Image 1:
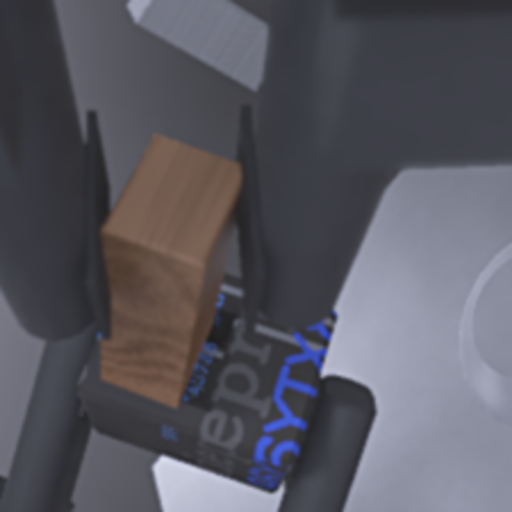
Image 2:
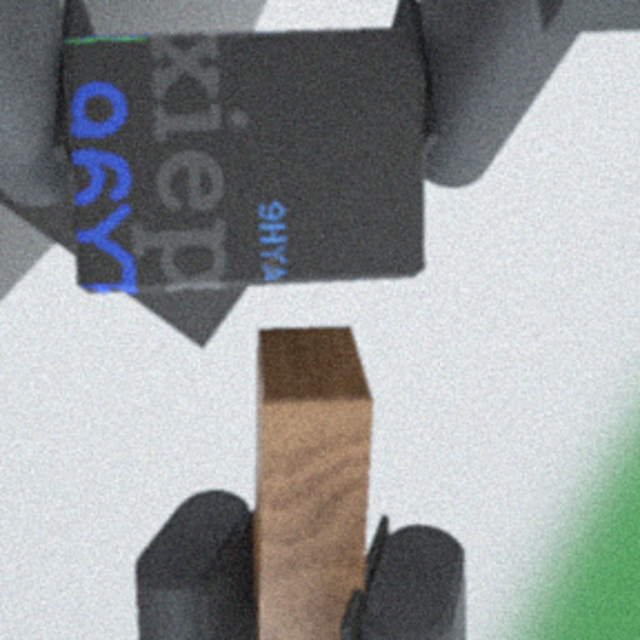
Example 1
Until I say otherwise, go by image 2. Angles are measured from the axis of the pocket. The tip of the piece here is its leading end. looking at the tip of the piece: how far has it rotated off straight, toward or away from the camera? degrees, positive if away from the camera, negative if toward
-9°

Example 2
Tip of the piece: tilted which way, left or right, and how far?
3° to the right

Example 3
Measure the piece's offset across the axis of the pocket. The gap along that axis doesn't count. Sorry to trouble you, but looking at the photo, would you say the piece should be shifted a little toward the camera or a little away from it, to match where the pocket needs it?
away

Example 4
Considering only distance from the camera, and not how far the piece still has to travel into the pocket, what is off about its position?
It is too close to the camera

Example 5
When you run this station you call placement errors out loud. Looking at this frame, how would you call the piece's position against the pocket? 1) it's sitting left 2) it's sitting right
2

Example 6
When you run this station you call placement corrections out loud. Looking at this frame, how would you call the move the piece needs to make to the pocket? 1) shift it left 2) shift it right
1

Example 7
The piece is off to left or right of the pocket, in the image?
Right
